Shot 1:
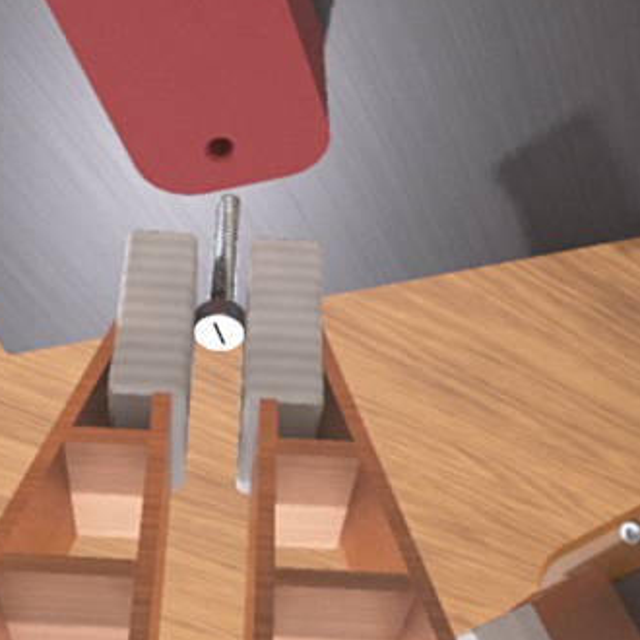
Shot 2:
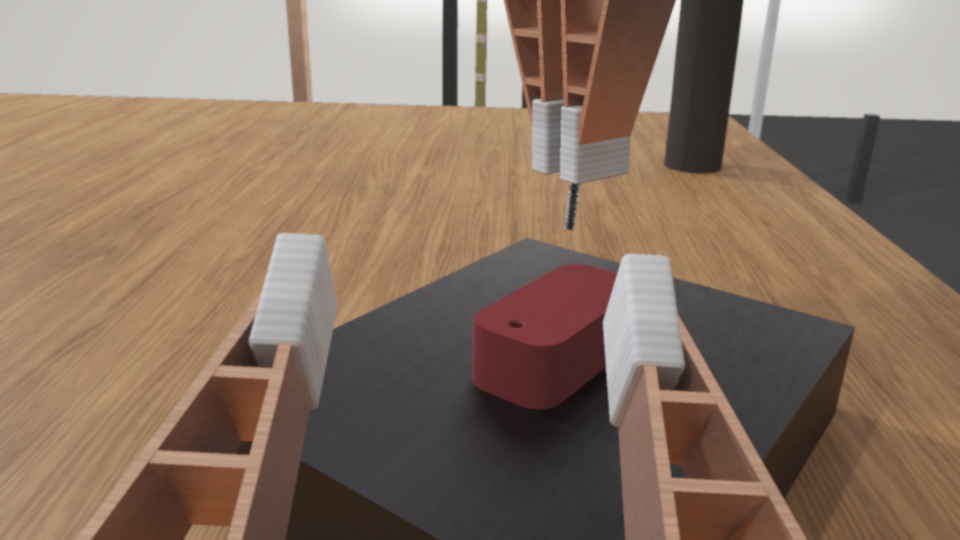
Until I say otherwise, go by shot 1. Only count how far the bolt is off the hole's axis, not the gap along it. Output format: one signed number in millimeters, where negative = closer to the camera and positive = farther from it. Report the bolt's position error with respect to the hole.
-16.8

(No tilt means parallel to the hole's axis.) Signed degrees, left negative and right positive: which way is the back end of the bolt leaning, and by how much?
-2°

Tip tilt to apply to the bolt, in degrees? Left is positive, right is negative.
+2°

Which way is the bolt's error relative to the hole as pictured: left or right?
Right

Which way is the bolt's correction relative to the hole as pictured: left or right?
Left

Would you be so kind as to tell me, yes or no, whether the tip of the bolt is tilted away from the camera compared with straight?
Yes

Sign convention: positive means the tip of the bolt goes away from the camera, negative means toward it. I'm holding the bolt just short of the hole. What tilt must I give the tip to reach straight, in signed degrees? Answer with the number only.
-7
